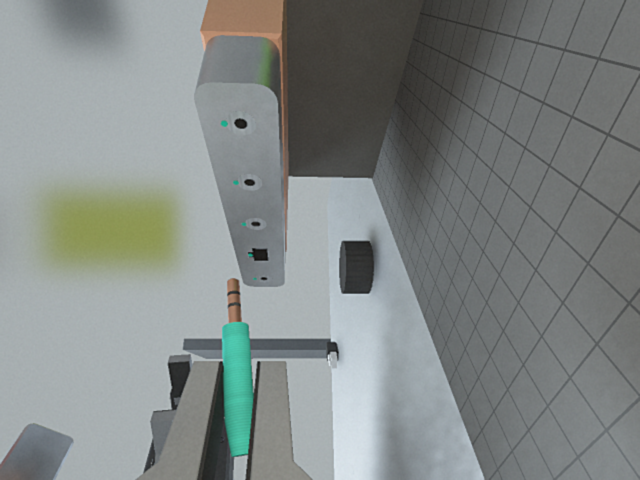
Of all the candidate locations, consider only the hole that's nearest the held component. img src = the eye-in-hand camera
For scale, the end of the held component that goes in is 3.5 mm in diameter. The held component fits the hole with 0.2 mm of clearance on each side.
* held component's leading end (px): [233, 280]
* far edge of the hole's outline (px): [249, 186]
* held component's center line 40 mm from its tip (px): [241, 438]
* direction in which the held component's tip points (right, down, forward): [-0.16, -0.82, 0.55]
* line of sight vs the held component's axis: 60.4°
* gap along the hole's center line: 39.6 mm
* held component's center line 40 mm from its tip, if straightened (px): [215, 442]
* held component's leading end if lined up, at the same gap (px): [239, 286]
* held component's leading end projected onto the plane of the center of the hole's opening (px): [244, 174]
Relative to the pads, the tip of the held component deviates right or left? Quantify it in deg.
left, 8.5°
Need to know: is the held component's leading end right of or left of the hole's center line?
left
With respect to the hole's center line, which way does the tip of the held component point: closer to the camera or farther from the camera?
farther
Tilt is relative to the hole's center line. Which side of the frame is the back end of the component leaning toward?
Right
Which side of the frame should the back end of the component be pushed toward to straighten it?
Left
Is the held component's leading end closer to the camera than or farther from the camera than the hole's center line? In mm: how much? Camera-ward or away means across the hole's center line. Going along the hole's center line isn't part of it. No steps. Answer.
closer, 3.8 mm
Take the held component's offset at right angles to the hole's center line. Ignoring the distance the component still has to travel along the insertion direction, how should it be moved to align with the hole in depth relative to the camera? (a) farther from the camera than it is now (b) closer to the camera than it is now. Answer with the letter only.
a
